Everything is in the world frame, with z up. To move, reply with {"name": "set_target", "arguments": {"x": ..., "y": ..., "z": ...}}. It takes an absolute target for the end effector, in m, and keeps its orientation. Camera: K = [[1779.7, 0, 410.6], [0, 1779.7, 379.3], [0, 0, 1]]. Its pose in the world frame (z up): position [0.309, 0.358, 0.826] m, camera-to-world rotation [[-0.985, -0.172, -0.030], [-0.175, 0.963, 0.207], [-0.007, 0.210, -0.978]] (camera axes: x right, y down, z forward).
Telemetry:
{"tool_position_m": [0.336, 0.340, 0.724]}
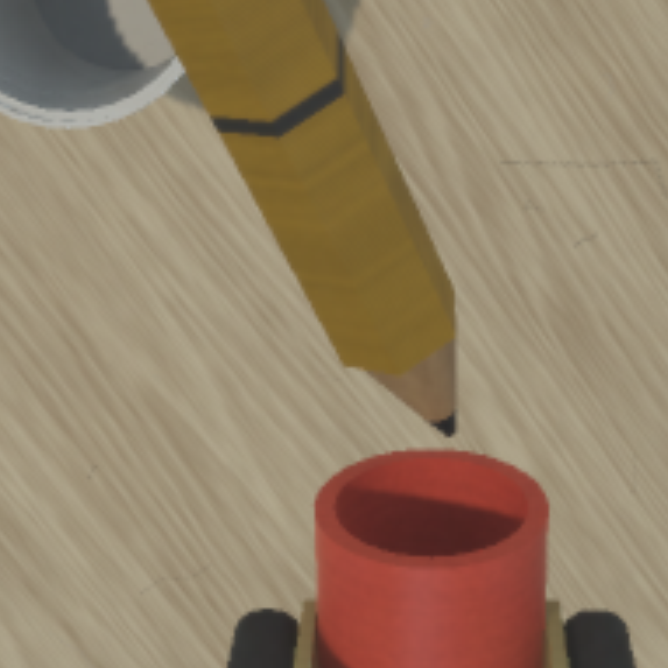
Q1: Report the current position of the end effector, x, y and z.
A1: [0.336, 0.340, 0.724]

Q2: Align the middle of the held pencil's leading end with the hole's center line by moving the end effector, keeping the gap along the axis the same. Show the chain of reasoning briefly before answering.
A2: Now at [0.336, 0.340, 0.724]
Move by [0.001, 0.001, 0.004]
x: 0.336 + 0.001 = 0.337
y: 0.340 + 0.001 = 0.341
z: 0.724 + 0.004 = 0.728
Answer: {"name": "set_target", "arguments": {"x": 0.337, "y": 0.341, "z": 0.728}}
